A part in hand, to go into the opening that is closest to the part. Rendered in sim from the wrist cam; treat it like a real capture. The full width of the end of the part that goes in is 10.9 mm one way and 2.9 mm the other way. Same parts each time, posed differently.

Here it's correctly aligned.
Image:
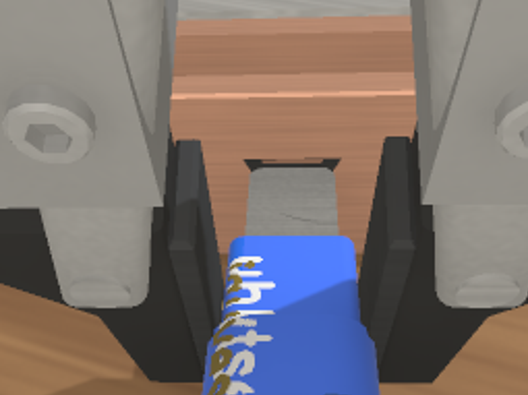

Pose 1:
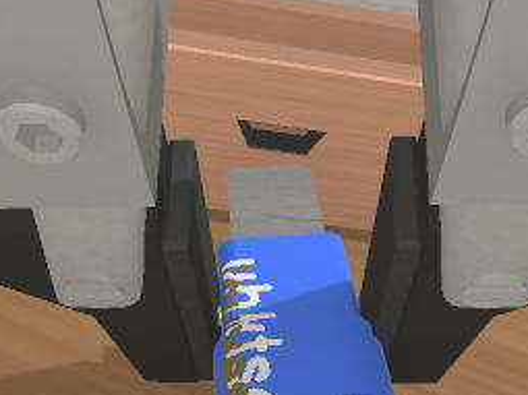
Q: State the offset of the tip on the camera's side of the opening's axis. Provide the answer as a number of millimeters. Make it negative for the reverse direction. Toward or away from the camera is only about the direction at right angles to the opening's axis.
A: 1.1
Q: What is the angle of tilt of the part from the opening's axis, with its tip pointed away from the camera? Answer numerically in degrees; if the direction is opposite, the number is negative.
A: -0.6
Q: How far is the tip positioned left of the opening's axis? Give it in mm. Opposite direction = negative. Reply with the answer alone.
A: 1.4
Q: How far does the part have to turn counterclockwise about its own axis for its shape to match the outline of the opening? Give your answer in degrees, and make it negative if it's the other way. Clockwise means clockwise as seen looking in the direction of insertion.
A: -9.7
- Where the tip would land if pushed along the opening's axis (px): (269, 131)

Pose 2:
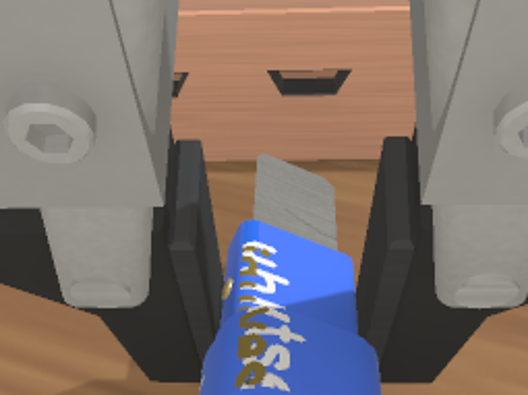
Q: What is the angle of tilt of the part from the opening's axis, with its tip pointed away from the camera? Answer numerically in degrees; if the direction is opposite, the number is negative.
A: 0.0
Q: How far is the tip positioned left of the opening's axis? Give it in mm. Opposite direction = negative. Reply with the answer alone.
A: 2.6
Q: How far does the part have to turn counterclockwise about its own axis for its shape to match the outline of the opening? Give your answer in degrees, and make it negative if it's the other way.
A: 25.2
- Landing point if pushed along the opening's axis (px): (292, 83)

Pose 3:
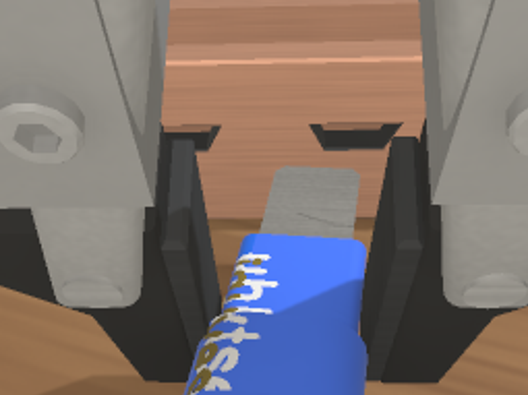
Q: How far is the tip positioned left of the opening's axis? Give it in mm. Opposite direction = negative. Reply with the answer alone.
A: 5.2
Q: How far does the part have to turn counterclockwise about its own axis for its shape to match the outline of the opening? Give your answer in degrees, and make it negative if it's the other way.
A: -0.3
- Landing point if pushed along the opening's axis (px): (317, 140)

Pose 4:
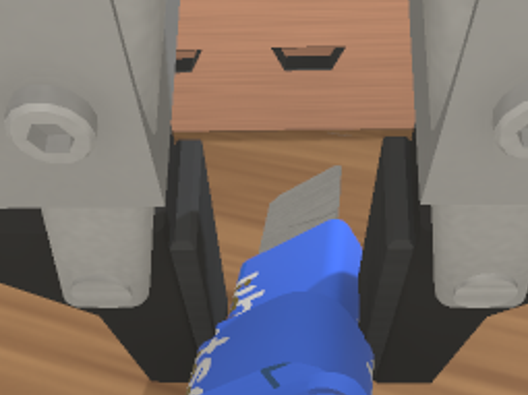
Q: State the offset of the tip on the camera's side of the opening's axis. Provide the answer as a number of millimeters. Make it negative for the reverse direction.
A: 1.6
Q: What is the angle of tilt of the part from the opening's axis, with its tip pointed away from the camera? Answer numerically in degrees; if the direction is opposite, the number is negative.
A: 4.3
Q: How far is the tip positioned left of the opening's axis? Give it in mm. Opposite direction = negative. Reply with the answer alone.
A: 0.0
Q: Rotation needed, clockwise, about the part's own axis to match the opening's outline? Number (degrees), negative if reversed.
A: 31.8
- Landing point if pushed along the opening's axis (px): (307, 49)

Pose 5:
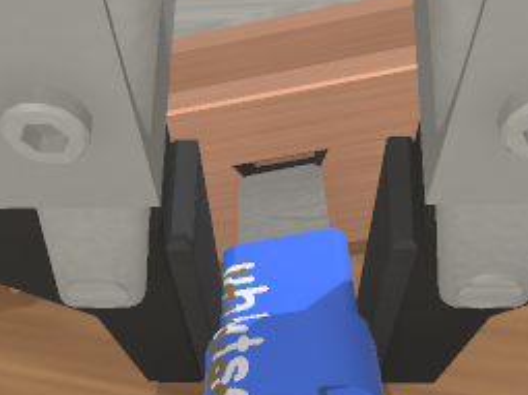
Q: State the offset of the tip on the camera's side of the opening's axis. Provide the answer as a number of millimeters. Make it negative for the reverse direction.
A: -0.3
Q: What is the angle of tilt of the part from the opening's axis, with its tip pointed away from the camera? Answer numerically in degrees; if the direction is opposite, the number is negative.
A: 0.6
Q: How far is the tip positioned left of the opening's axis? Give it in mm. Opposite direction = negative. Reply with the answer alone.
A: 0.1
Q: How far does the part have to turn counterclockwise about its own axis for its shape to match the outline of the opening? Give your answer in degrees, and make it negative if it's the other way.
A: 0.3
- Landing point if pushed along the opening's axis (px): (281, 172)

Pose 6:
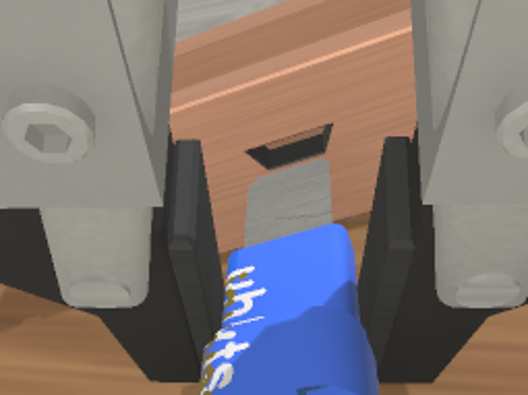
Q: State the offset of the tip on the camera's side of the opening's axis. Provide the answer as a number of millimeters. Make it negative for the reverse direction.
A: 0.2
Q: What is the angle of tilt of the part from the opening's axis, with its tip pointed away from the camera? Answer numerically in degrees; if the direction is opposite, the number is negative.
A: 0.0
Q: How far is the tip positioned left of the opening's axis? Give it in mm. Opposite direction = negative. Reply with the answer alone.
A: 0.1
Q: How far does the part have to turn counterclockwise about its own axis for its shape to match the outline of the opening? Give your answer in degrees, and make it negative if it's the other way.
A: -0.2
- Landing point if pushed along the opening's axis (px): (291, 148)

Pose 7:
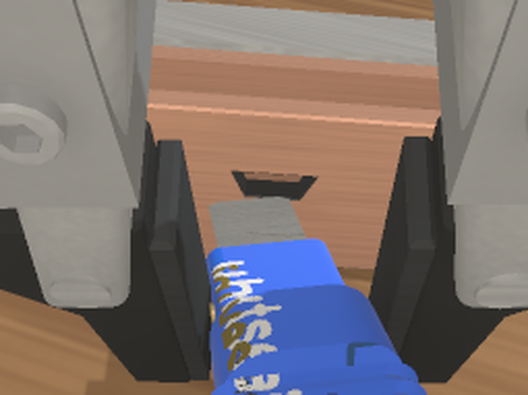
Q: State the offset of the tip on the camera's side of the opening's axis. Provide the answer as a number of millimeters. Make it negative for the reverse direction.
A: 1.3
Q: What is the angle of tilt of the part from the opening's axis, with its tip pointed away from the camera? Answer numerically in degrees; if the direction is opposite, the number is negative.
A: 6.1
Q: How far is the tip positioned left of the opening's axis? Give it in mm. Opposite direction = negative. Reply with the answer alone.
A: 3.6
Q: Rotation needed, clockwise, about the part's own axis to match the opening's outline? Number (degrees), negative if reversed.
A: 5.6
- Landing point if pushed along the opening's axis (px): (248, 177)
